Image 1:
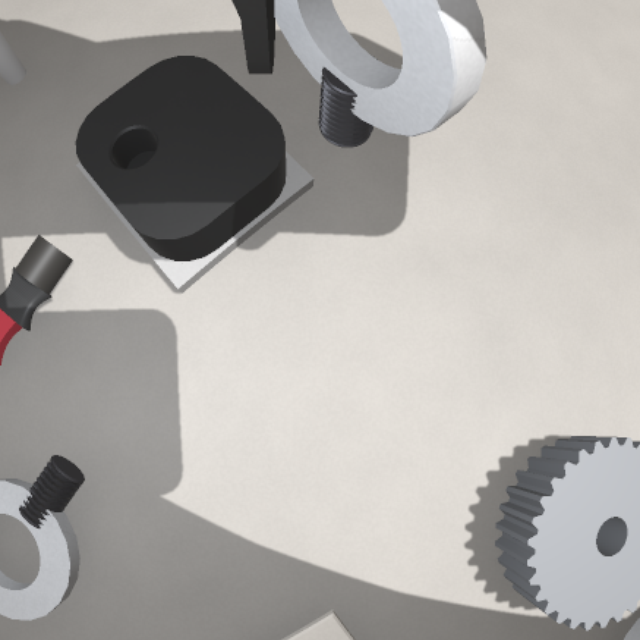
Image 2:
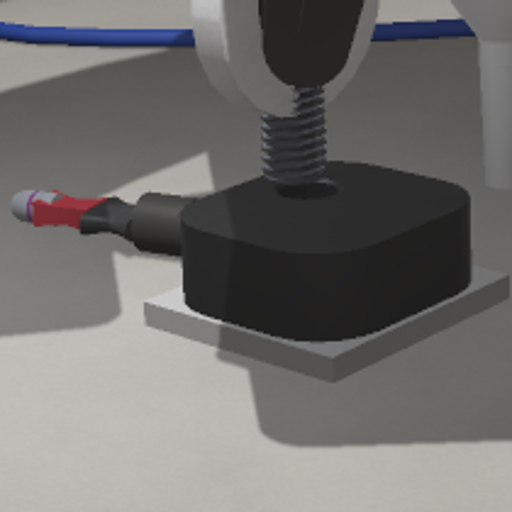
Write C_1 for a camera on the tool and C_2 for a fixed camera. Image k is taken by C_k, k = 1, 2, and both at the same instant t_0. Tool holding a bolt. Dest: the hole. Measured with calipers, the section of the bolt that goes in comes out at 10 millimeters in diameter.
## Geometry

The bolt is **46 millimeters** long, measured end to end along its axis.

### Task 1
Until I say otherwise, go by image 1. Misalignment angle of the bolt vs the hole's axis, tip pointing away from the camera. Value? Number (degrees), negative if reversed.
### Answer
0.0
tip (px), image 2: (295, 175)
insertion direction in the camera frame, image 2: [0.04, 0.97, 0.22]
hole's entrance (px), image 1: (133, 147)
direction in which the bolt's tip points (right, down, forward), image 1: [0.02, 0.13, 0.99]
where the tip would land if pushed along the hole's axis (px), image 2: (298, 280)
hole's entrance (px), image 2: (307, 188)

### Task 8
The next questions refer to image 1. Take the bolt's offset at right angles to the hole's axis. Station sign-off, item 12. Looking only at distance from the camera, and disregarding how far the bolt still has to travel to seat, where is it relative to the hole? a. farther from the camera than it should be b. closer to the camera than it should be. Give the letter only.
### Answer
b

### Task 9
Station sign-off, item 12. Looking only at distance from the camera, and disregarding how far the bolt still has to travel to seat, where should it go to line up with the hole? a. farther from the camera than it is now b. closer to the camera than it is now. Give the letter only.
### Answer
a
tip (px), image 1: (345, 126)
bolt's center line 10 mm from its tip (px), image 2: (292, 112)
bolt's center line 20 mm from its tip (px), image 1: (356, 55)
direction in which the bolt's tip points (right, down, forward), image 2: [0.04, 0.97, 0.22]
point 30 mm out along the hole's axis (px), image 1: (85, 65)
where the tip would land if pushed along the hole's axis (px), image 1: (338, 169)
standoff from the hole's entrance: 16.7 mm
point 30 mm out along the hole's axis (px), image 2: (301, 19)

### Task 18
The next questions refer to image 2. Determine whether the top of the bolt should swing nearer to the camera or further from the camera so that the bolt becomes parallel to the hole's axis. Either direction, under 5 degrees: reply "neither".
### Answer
neither
